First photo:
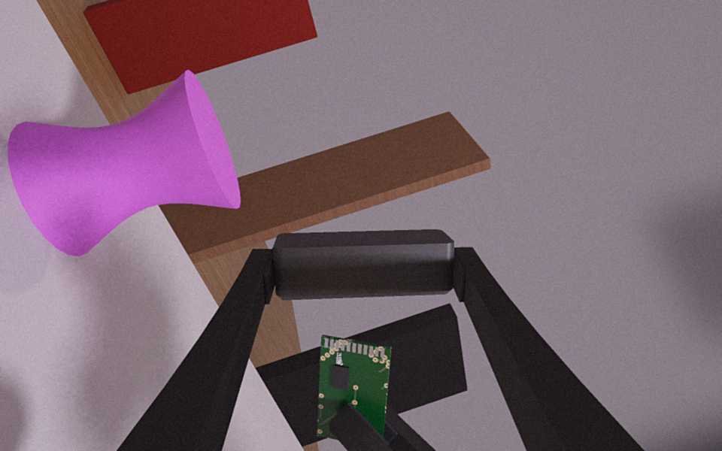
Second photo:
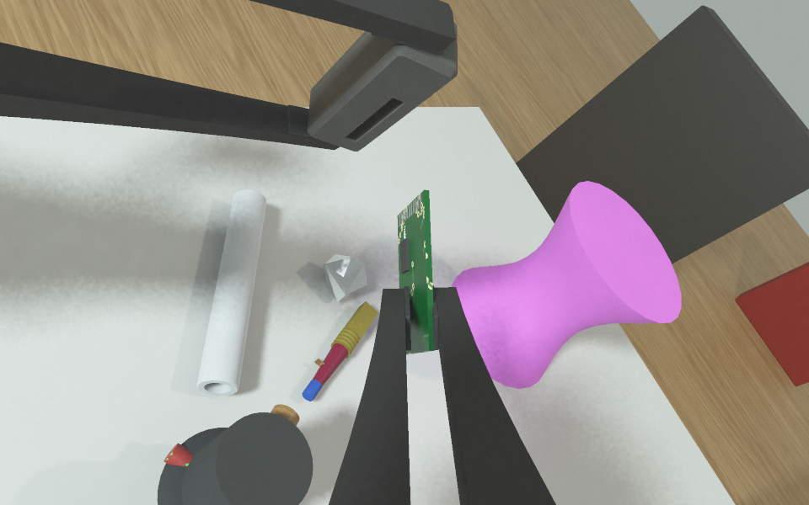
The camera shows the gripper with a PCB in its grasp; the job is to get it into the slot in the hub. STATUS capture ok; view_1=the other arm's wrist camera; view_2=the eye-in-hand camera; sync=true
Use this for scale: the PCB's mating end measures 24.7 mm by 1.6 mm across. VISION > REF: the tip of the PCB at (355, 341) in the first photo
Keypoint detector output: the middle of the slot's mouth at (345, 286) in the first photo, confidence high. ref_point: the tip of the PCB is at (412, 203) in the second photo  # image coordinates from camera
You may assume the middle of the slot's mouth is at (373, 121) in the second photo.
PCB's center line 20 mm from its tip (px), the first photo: (352, 390)
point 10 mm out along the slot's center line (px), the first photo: (345, 316)
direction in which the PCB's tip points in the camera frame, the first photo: [0.06, -0.95, -0.30]
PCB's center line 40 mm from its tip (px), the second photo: (416, 345)
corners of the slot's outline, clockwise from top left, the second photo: (345, 138), (393, 98), (403, 103), (355, 141)
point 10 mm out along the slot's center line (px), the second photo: (371, 152)
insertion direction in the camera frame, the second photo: [0.03, -0.95, 0.32]
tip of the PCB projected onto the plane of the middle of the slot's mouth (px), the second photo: (414, 128)
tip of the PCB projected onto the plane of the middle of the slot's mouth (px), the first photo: (355, 274)

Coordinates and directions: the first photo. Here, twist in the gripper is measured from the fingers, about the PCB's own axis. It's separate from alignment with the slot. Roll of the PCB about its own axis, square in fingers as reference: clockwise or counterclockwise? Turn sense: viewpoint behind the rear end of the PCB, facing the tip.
clockwise

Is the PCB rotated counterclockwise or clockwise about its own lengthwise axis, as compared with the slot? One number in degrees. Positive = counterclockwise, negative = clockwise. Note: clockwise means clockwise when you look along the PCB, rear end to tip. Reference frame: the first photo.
17

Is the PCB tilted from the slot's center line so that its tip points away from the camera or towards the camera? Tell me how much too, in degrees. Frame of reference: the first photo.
towards, 6°

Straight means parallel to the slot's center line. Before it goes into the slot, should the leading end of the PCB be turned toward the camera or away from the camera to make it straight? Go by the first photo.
away

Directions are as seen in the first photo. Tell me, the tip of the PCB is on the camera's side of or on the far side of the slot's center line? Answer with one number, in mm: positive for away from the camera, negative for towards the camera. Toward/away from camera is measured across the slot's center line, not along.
12

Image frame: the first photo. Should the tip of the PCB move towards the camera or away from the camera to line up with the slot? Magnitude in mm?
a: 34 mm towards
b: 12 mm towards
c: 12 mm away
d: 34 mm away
b

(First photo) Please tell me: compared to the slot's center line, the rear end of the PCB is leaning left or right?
left

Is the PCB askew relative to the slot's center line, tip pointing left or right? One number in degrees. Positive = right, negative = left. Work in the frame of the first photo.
4

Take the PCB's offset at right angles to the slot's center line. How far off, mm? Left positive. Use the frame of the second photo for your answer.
-12 mm

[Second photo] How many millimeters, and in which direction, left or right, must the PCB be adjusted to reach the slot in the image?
12 mm, left
